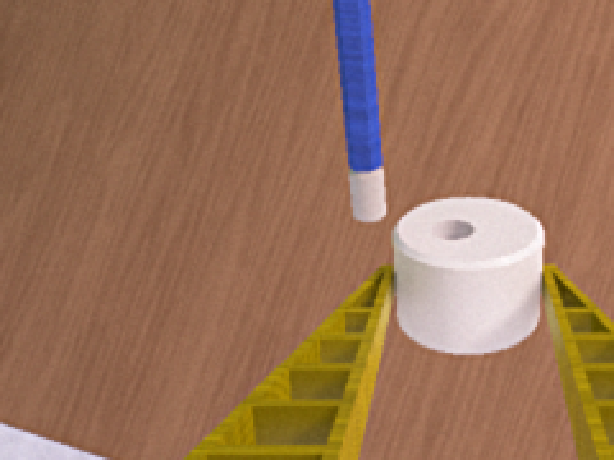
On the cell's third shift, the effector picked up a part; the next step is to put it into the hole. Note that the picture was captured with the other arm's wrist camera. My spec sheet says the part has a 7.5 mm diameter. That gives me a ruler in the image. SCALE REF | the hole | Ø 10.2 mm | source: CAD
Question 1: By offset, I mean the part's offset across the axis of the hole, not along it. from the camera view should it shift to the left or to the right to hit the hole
to the right
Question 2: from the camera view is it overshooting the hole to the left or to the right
to the left
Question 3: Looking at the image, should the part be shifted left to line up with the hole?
No
